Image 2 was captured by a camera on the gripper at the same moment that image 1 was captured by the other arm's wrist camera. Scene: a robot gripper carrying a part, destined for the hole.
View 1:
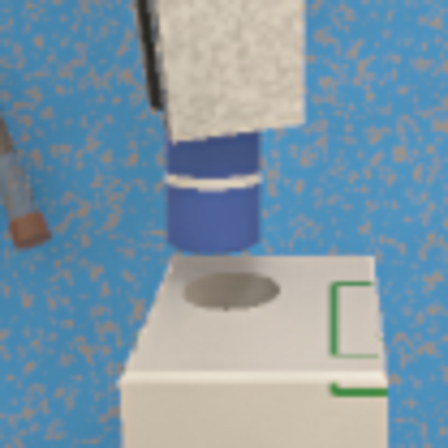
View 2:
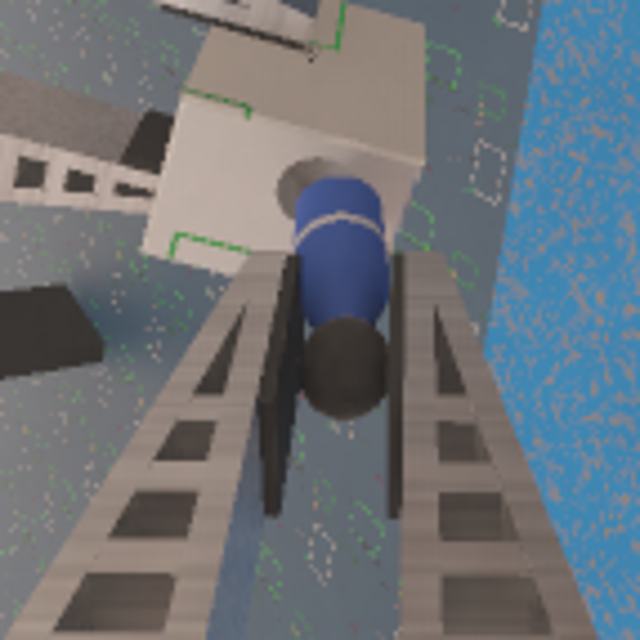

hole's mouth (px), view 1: [231, 290]
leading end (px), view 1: [213, 242]
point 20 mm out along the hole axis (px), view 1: [226, 143]
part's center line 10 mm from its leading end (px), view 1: [213, 168]
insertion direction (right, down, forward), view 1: [0.00, 0.96, 0.27]
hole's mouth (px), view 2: [318, 193]
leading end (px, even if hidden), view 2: [338, 209]
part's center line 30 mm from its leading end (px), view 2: [346, 379]
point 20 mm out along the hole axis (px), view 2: [304, 287]
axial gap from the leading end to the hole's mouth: 5.6 mm
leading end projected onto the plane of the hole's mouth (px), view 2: [341, 185]
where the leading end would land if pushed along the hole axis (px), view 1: [215, 282]
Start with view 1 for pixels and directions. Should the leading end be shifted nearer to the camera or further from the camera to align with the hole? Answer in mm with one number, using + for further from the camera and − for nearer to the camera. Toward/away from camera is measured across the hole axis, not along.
-3.0
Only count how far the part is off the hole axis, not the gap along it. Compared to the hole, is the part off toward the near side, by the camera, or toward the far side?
Toward the far side, 3.0 mm.
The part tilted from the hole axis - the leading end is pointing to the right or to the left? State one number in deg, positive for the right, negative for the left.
-2
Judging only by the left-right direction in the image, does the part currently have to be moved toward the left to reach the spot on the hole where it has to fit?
No
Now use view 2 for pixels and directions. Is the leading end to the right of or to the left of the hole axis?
right
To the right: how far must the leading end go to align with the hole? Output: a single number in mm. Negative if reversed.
-3.1
